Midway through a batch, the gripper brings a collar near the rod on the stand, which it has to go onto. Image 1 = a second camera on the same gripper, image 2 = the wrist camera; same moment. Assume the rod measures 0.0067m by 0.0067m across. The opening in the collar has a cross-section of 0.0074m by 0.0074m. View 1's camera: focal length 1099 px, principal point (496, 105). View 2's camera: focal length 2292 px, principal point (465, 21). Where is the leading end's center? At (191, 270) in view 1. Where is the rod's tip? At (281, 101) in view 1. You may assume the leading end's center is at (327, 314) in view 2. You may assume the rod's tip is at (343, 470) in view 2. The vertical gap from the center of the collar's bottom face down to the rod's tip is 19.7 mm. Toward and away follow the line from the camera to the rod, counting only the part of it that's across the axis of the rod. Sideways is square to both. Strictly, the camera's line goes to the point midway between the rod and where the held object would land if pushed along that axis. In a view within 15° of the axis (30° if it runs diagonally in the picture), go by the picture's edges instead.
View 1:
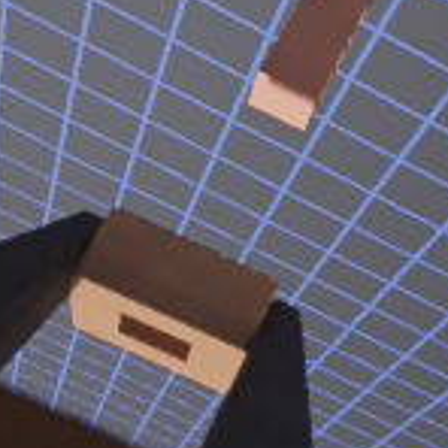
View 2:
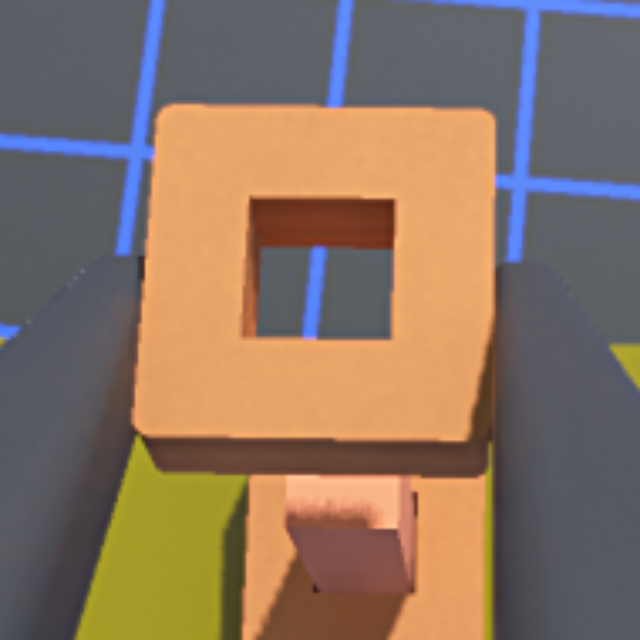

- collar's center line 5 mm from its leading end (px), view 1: (167, 314)
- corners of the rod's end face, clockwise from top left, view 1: (258, 70), (316, 99), (304, 130), (248, 103)
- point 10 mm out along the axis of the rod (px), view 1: (241, 173)
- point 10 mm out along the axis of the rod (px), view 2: (333, 441)
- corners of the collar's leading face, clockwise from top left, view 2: (175, 159), (494, 164), (490, 480), (151, 474)
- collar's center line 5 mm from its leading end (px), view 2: (322, 283)
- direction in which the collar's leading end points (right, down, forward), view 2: [0.00, 0.43, 0.90]
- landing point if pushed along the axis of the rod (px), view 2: (346, 388)
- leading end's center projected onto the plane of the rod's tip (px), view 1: (273, 123)
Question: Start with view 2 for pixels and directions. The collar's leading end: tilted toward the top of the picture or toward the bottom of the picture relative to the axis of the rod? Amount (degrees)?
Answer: 5° down
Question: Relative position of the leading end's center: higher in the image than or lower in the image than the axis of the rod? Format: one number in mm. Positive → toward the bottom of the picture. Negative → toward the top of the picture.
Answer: -4.9
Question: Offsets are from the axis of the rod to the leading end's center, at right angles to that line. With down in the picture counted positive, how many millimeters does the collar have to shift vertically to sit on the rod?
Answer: 4.9 mm
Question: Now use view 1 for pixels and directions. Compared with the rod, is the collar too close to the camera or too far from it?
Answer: Too far
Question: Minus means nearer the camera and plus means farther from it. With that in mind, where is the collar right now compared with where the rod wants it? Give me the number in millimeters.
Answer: +4.9 mm
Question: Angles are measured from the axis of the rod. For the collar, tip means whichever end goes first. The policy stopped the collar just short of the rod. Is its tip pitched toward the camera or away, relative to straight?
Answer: Its tip is pitched toward the camera.
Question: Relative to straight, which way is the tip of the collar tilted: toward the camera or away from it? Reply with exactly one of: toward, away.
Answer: toward
